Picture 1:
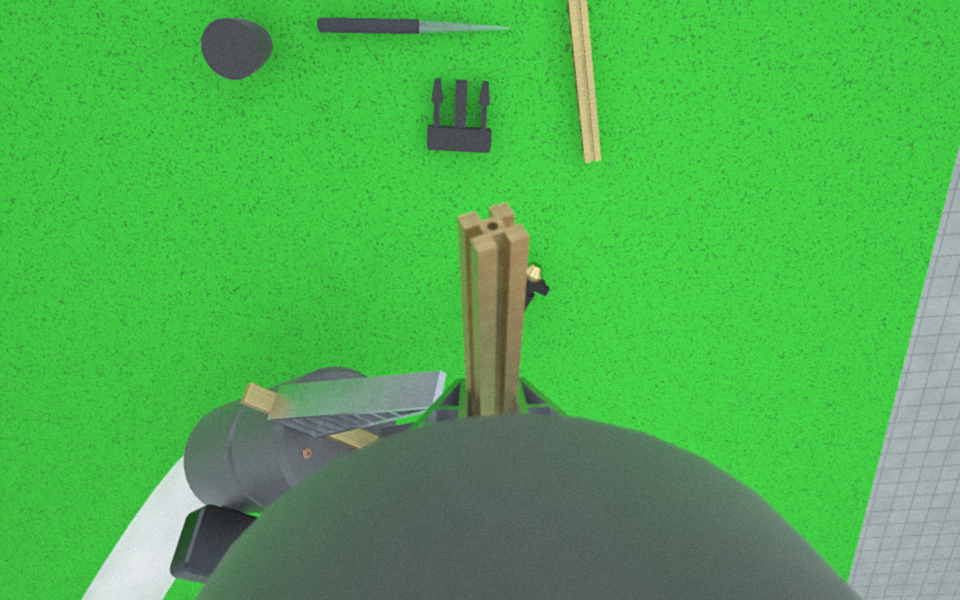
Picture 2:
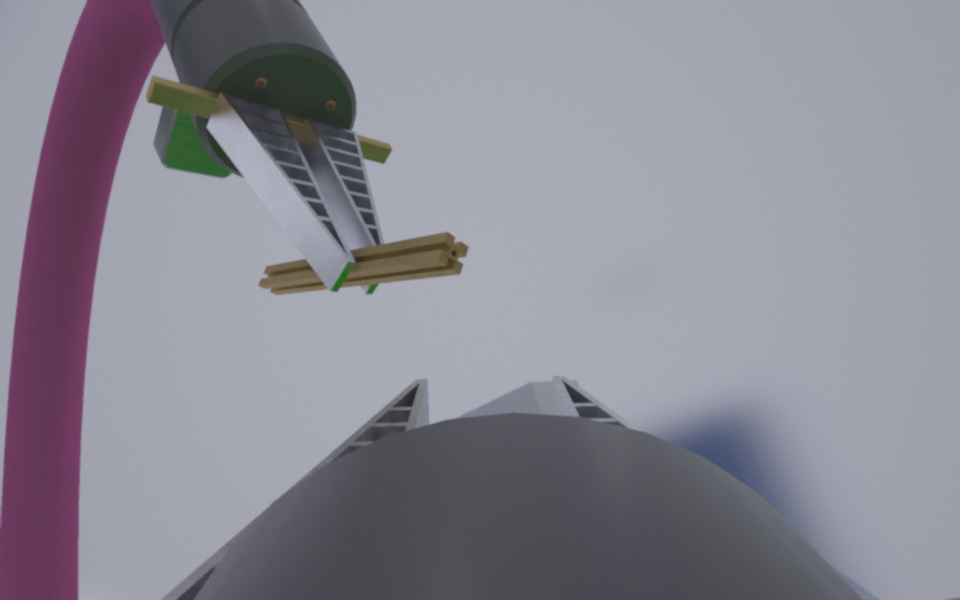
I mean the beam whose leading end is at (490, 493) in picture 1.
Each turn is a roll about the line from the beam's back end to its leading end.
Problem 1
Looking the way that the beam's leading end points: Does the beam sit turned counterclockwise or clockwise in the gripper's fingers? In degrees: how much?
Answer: counterclockwise, 21.8°
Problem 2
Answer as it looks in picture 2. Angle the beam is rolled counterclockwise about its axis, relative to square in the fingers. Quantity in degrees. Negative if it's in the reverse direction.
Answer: -21.8
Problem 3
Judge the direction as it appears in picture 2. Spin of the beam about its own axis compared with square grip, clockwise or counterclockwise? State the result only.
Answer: clockwise
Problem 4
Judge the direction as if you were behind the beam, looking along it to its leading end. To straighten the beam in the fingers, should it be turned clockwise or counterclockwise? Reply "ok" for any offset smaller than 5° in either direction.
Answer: clockwise
